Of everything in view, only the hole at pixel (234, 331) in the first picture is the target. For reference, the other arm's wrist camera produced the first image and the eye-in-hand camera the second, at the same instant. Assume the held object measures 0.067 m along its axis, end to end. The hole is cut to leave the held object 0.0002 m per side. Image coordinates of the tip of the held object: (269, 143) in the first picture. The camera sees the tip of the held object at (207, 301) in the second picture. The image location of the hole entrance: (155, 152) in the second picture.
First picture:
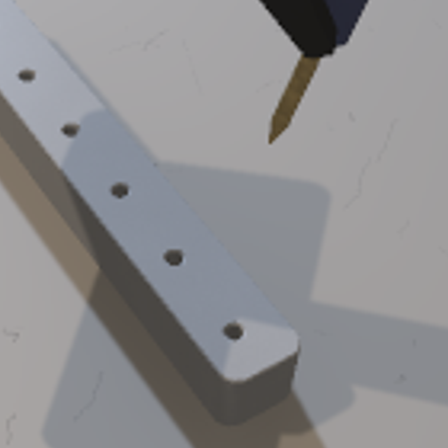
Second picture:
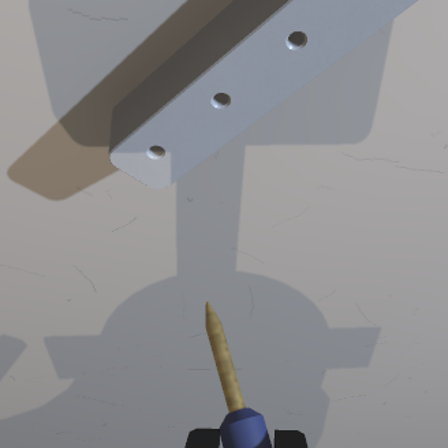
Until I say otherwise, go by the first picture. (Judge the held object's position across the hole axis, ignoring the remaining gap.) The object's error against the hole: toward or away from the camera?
Away

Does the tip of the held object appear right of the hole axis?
Yes

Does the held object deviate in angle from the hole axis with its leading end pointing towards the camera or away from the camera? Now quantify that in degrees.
Towards, 11°

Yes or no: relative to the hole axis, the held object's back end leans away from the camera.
Yes

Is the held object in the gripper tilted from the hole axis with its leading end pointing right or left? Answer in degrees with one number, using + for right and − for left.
-15

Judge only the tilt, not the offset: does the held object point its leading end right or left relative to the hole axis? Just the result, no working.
Left
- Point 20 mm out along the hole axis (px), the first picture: (243, 265)
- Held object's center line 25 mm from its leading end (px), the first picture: (327, 22)
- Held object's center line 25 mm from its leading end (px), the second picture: (243, 432)
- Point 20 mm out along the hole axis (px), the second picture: (156, 217)
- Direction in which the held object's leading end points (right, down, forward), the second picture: [-0.29, -0.87, 0.39]
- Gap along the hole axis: 41.3 mm
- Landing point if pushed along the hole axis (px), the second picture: (197, 154)
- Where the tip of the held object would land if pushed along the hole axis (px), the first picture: (248, 293)
